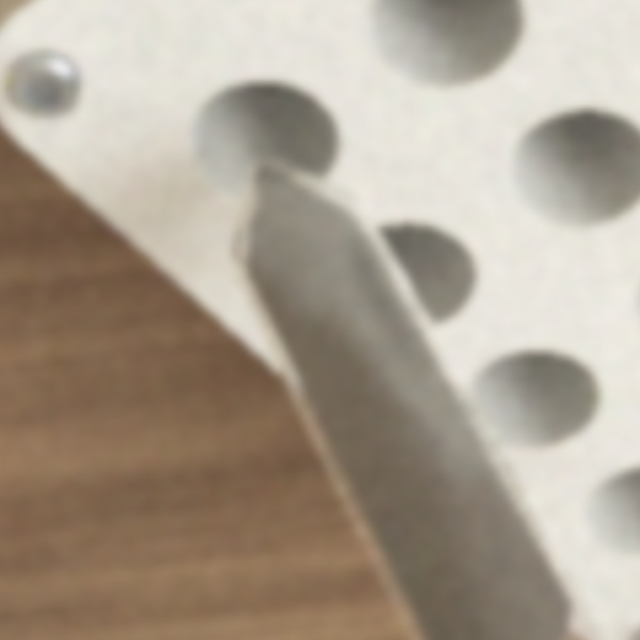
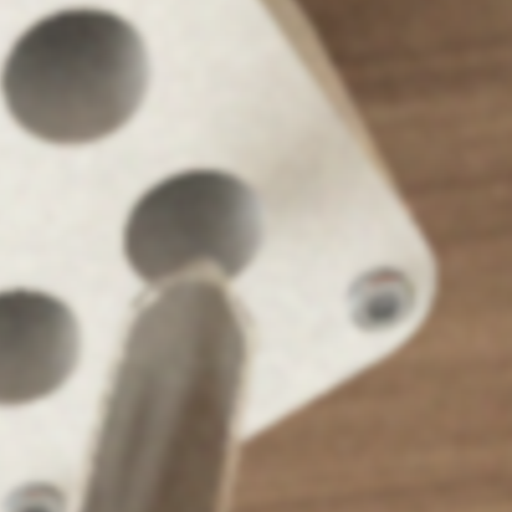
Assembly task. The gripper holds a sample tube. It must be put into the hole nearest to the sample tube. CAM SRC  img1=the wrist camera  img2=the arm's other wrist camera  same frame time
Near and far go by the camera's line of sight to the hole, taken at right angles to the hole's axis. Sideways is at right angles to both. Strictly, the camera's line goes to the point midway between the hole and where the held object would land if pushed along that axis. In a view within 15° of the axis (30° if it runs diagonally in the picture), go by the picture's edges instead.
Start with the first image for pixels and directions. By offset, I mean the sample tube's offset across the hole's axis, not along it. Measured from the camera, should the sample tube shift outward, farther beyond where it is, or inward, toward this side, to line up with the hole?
Outward
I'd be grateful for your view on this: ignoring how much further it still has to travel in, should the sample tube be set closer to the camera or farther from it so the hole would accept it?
farther
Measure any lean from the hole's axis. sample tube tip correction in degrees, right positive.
17.6
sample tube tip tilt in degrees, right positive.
-17.6
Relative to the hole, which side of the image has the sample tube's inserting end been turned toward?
Left
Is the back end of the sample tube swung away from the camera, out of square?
No
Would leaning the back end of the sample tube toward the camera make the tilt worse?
Yes
